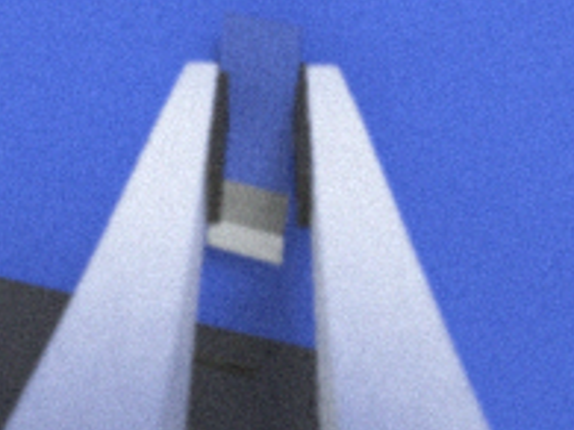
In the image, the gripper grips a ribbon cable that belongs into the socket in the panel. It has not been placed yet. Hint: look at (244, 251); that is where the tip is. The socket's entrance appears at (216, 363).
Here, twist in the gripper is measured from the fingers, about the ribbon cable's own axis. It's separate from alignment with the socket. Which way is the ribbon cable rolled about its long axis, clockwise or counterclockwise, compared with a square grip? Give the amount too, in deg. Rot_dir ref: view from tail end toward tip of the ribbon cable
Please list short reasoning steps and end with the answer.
Across its tip, its midline runs from (208, 241) to (281, 262)
Square in the fingers, that would run from (205, 248) to (283, 255)
So it's rolled about 19° clockwise
Final answer: clockwise, 19°
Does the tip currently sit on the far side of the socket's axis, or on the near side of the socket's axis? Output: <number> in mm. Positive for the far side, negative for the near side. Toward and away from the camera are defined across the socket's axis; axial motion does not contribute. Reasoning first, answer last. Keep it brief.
Tip at (244, 251), socket at (216, 363)
Gap along the axis ≈ 18.1 mm
Pushed straight in, it lands at (243, 369)
Its miss has a component of 6.3 px to the near side
Scale that way ≈ 4.84 px/mm
Offset = 6.3 / 4.84 = 1.3 mm
Final answer: -1.3
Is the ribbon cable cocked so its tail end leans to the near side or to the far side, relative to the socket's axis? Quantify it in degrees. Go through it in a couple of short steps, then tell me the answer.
If it were straight, the ribbon cable would be seen about 58° from end-on
It's seen about 57° from end-on
Its tail end leans 58 - 57 = 1° to the near side, so its tip points to the far side
Final answer: near side, 1°
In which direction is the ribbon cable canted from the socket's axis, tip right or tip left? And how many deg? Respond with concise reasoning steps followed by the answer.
Tip at (244, 251)
30 mm back along its center line: (261, 41)
If it were straight, that would be at (247, 40)
The difference has a component of 13.8 px right
At about 7.98 px/mm, that's 13.8 / 7.98 = 1.7 mm
Its tail end leans asin(1.7 / 30) = 3° that way, so its tip points left
Final answer: left, 3°
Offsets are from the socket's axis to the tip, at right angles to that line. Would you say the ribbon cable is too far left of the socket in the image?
No
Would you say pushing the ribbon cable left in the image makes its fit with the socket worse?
No
